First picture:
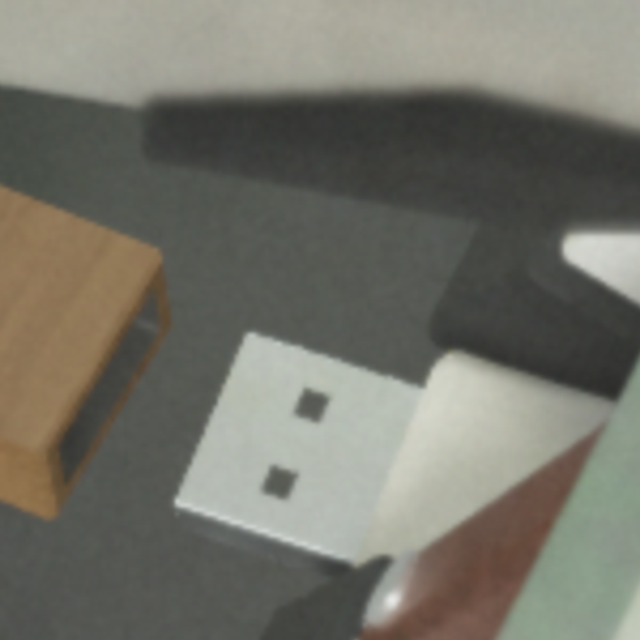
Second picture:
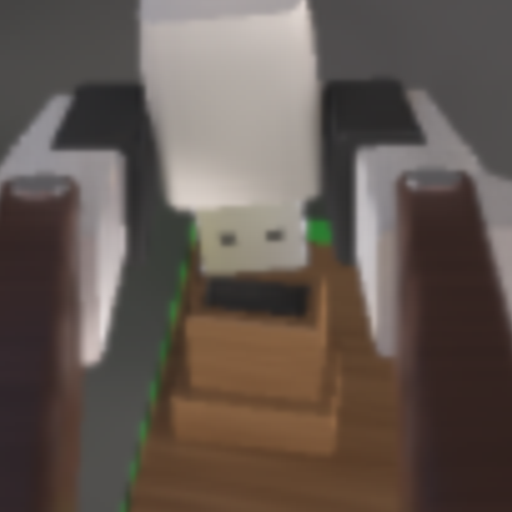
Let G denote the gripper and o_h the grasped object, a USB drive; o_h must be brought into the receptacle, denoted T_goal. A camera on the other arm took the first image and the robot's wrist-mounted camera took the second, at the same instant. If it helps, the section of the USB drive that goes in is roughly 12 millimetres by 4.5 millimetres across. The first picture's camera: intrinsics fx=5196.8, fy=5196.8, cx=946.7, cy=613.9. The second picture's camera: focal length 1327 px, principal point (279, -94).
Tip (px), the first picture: (212, 429)
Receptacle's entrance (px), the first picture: (110, 386)
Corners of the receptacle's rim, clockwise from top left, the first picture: (154, 286), (161, 329), (65, 488), (57, 446)
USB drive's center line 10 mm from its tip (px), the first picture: (366, 479)
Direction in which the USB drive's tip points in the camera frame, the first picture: [-0.94, -0.31, 0.11]
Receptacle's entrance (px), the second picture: (256, 296)
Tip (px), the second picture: (256, 257)
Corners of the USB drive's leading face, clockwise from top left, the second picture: (205, 246), (306, 238), (308, 268), (204, 276)
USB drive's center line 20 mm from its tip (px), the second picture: (238, 129)
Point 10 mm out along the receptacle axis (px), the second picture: (254, 238)
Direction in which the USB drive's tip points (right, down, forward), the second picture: [0.09, 0.84, 0.54]
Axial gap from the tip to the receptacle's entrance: 7.0 mm
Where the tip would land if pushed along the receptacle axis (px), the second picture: (257, 297)
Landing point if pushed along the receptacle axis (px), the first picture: (108, 387)
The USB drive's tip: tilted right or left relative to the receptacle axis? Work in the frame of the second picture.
Right
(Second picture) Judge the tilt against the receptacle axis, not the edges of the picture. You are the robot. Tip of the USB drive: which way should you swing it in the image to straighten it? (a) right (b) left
b
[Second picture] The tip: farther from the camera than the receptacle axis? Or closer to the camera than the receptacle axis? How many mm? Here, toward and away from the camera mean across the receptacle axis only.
0.2 mm closer
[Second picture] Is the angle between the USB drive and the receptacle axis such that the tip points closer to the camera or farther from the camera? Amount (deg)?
1.0° closer
